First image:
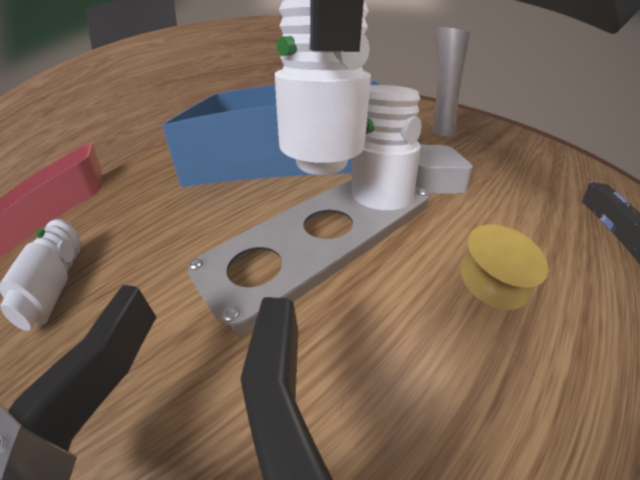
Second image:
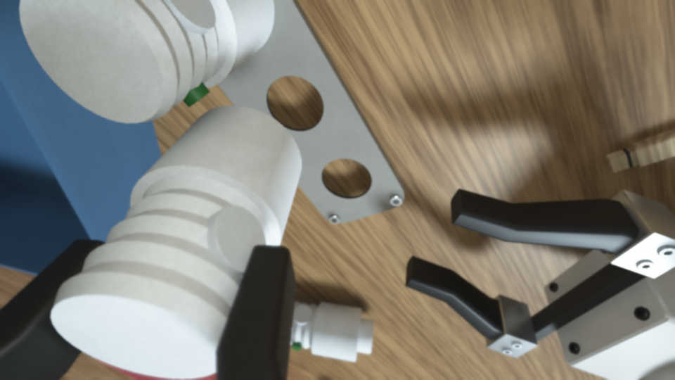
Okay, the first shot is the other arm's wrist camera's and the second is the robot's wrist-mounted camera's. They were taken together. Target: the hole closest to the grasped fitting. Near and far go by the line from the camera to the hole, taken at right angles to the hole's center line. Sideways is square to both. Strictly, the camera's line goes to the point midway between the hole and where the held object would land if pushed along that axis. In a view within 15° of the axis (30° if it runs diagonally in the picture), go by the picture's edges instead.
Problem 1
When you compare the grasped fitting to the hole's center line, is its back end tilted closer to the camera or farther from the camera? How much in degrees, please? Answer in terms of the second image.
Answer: closer, 5 degrees
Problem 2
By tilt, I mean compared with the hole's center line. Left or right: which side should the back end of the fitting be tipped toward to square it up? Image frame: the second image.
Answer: Left
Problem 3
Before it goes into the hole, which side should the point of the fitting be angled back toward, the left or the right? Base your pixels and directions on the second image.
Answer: It should be angled back toward the right.
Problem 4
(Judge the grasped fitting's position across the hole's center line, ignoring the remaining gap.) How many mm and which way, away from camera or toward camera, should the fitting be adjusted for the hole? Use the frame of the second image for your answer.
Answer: 4.3 mm toward the camera.
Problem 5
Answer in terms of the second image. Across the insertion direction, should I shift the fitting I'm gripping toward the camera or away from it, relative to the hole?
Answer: I should shift it toward the camera.
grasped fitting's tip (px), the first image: [321, 162]
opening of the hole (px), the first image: [328, 223]
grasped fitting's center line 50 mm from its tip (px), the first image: [323, 55]
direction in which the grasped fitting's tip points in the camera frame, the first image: [-0.01, 0.69, 0.72]
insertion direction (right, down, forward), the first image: [0.05, 0.75, 0.66]
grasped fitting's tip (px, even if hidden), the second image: [254, 143]
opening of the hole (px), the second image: [294, 105]
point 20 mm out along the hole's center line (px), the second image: [280, 128]
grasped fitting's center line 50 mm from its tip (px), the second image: [195, 247]
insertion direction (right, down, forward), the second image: [0.18, -0.64, 0.75]
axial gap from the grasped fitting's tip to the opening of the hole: 30.8 mm
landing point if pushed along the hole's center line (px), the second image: [280, 105]
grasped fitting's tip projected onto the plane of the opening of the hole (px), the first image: [324, 216]
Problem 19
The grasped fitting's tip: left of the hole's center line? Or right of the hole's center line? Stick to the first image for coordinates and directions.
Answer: left
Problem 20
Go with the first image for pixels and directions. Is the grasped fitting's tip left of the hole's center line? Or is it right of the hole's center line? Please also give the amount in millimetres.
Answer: left, 1.7 mm
